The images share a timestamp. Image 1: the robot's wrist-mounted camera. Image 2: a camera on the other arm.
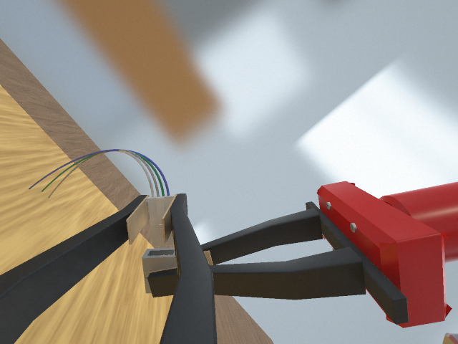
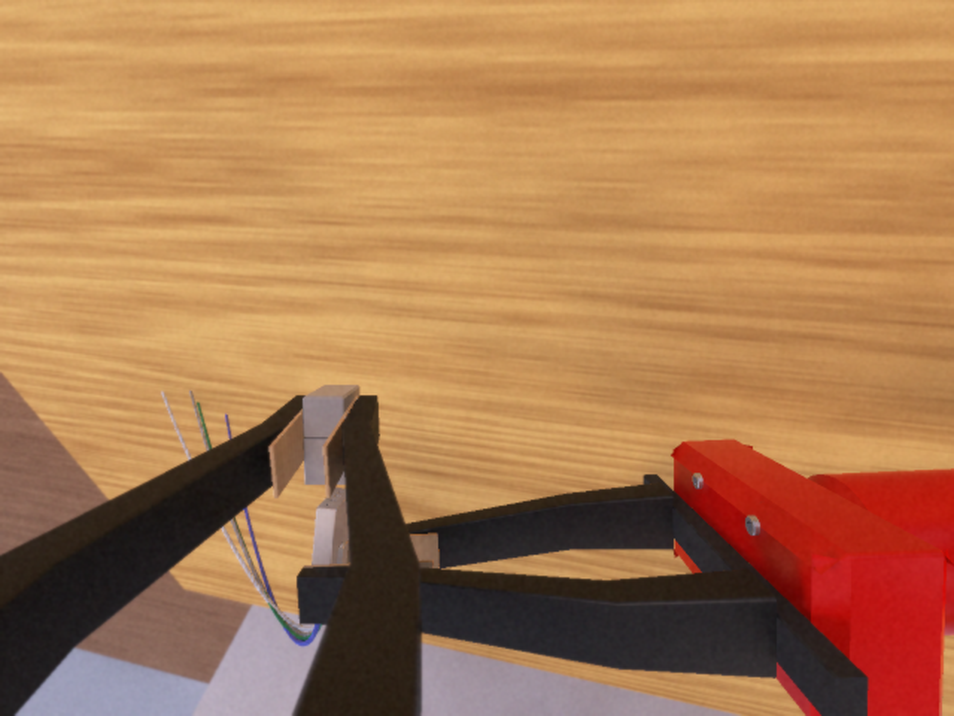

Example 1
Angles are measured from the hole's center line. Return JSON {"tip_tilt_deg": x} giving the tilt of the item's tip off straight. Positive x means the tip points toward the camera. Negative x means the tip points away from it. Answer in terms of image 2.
{"tip_tilt_deg": 4}

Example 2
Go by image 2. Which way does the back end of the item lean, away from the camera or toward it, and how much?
Away from the camera, 4 degrees.

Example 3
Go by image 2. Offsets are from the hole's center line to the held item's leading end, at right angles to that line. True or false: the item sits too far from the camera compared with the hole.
False

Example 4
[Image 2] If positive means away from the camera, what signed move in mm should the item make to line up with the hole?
+3.7 mm

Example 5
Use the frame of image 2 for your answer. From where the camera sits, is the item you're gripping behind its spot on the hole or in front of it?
In front

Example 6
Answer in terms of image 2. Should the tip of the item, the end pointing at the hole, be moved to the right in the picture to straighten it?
No
